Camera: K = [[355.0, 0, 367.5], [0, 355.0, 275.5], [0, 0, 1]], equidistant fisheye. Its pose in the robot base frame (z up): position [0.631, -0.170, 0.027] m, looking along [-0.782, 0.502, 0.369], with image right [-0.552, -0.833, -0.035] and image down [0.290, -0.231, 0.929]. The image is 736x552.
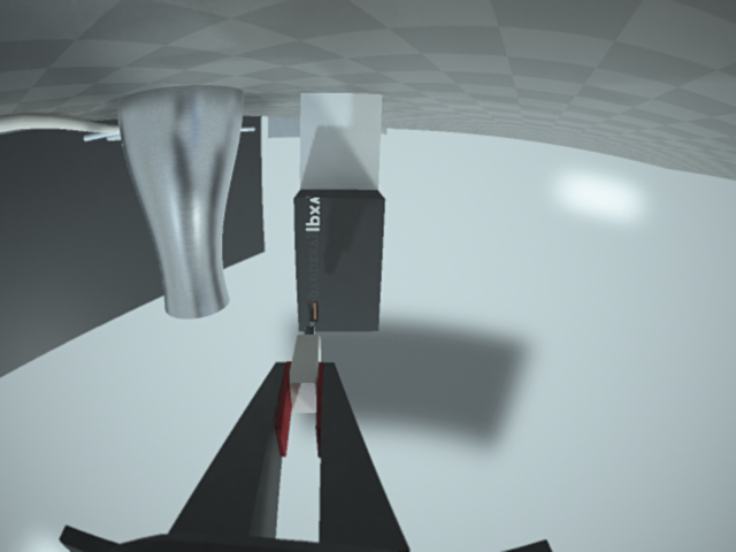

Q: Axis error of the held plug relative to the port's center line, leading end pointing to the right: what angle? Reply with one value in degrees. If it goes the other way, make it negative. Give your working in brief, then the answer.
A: Leading end at [310, 336]
30 mm back along its center line: [306, 373]
If it were straight, that would be at [306, 375]
The difference has a component of 0.4 px to the left
At about 2.5 px/mm, that's 0.4 / 2.5 = 0.2 mm
Its back end leans asin(0.2 / 30) = 0° that way
Answer: 0
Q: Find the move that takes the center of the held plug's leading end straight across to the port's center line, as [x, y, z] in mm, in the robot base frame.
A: [0.0, 0.0, 0.1]
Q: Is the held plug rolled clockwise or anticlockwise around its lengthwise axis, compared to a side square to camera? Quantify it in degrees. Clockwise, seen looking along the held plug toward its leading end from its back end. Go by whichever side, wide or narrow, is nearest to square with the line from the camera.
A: 8 deg anticlockwise
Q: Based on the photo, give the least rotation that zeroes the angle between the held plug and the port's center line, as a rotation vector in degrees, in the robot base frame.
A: [-1, -2, 0]
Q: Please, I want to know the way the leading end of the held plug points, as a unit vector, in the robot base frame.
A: [-0.78, 0.62, 0.04]
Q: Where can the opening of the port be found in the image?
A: [313, 311]
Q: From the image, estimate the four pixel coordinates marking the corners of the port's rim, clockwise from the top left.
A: [308, 301], [317, 301], [318, 321], [309, 321]
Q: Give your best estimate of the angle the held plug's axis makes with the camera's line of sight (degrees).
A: 30
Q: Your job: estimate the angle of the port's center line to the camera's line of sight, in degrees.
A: 28
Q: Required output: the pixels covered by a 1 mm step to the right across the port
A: 1.9
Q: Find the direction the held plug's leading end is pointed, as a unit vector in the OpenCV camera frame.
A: [-0.09, -0.33, 0.94]
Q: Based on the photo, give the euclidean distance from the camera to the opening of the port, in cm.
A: 19.1 cm
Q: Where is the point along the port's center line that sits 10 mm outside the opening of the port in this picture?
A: [312, 320]
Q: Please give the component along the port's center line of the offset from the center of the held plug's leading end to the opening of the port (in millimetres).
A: 25.9
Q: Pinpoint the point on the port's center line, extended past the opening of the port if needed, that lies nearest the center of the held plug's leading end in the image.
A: [310, 337]
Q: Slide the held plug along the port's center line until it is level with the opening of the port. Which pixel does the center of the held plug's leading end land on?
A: [313, 311]
